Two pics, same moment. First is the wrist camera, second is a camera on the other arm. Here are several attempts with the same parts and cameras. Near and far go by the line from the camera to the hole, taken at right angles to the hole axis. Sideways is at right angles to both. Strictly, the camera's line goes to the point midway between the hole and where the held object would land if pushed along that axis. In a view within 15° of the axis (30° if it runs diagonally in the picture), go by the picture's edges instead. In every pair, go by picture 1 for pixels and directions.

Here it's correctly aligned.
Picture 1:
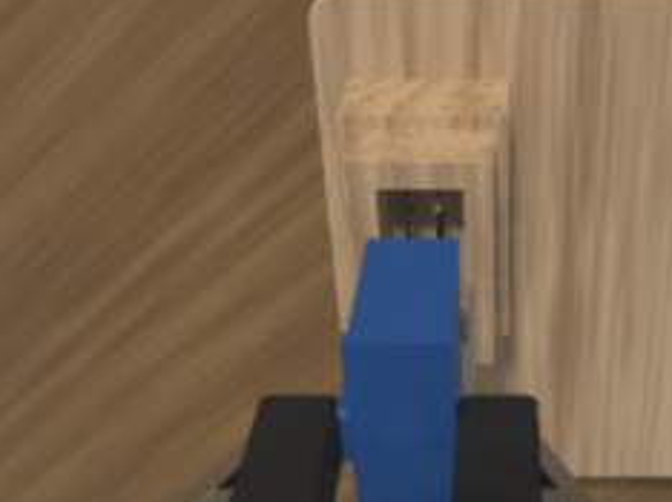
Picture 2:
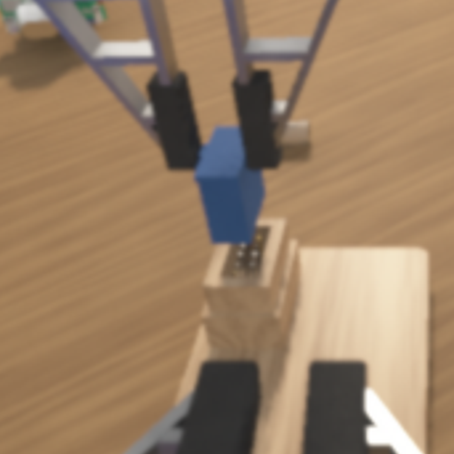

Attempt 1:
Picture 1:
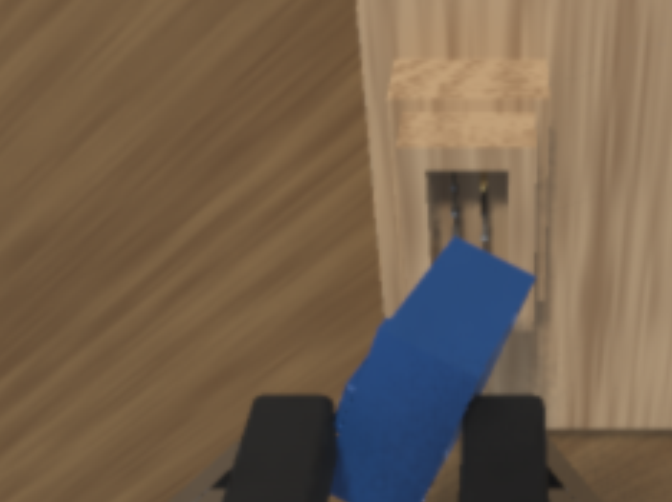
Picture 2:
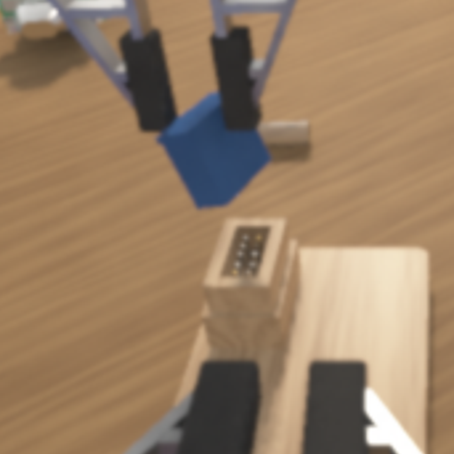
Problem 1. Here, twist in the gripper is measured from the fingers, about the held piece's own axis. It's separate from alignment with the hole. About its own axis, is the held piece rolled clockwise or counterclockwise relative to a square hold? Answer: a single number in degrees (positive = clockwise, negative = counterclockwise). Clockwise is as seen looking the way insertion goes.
21

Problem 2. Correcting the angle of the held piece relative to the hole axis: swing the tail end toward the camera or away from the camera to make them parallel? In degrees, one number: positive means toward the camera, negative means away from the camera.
-5
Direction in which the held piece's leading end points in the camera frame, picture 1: [0.31, -0.49, 0.81]

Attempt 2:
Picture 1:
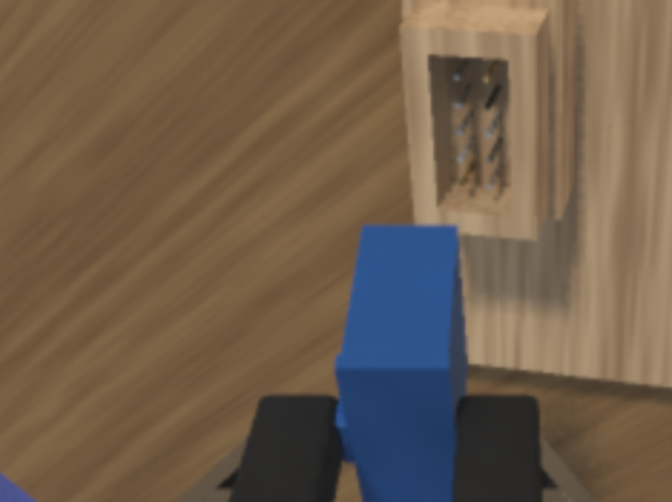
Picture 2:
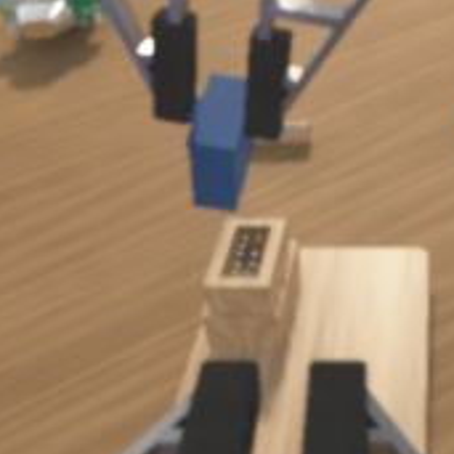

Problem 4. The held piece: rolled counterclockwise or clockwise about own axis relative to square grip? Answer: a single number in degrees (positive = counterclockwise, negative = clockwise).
1

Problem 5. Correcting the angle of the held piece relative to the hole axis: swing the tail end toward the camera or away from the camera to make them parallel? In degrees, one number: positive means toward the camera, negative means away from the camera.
5
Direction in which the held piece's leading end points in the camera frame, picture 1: [0.02, -0.71, 0.70]

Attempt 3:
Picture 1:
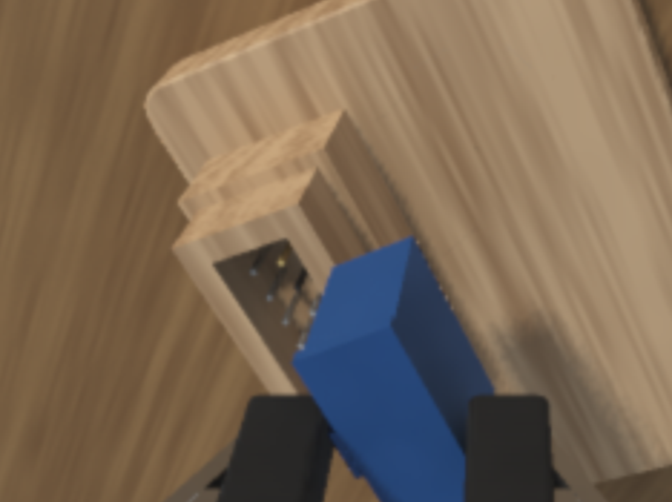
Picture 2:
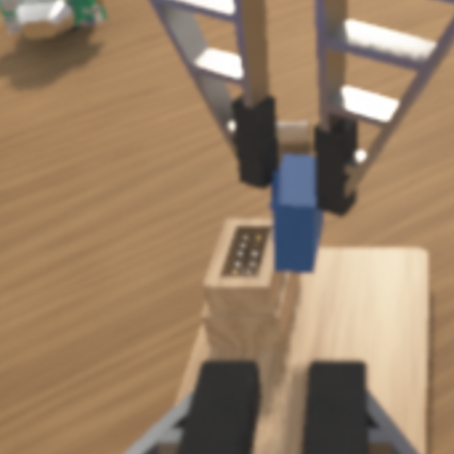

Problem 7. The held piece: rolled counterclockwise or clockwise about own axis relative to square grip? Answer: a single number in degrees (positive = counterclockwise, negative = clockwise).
24

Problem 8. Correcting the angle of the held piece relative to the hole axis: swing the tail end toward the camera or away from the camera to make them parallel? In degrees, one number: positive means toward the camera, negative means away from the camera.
-6
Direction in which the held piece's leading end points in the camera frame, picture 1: [0.02, -0.49, 0.87]

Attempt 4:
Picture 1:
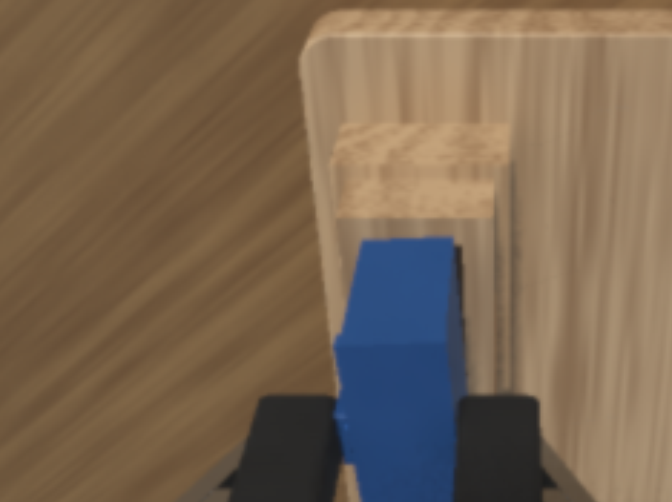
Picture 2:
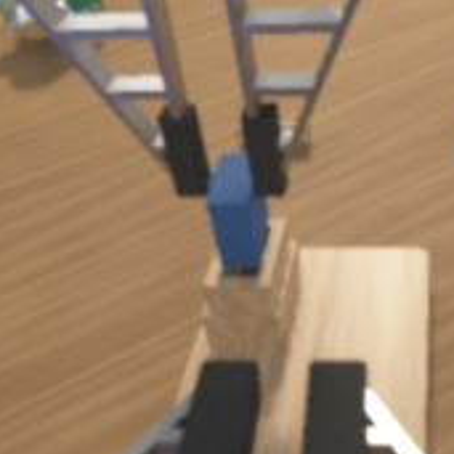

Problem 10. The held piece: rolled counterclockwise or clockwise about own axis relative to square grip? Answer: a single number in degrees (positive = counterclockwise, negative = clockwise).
3

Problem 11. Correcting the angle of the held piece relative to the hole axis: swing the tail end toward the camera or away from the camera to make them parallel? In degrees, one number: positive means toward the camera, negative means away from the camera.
0
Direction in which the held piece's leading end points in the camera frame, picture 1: [0.00, -0.55, 0.83]
